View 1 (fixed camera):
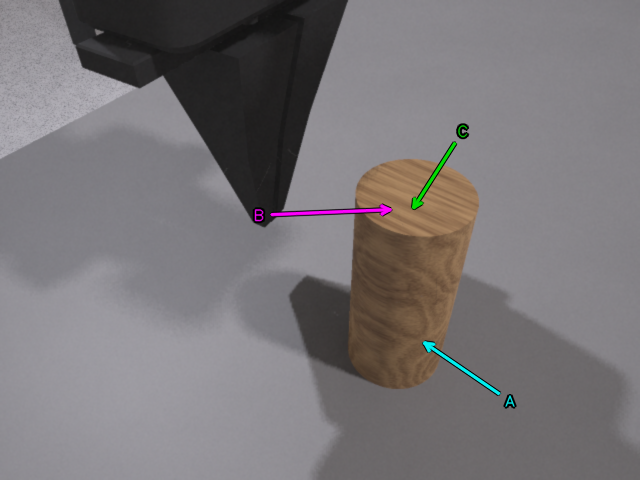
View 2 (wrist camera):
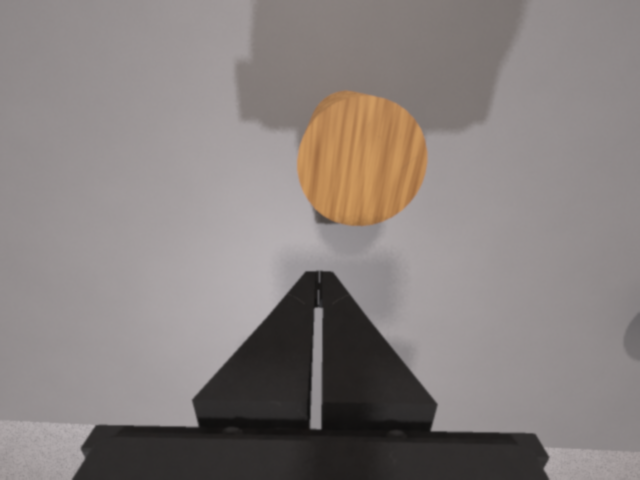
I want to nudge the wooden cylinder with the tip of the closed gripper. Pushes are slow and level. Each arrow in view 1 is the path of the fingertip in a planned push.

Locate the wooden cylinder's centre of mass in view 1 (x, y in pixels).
(403, 282)
